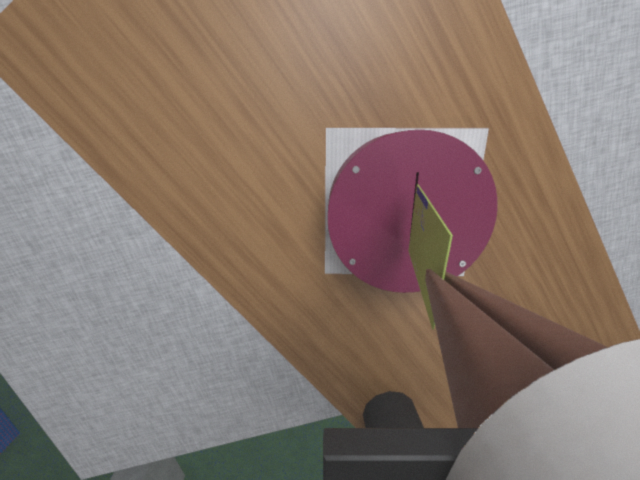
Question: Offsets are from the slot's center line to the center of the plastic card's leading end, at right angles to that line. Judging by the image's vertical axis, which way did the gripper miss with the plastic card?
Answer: Down
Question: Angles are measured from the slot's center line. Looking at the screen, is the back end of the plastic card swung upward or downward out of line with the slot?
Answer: downward
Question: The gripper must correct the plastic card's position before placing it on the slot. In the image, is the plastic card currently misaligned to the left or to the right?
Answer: To the left
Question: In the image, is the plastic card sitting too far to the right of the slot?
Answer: No
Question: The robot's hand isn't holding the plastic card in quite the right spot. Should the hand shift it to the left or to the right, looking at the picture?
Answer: It should shift it to the right.
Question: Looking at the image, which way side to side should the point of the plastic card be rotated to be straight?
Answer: Left
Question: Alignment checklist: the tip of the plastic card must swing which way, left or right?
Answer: left
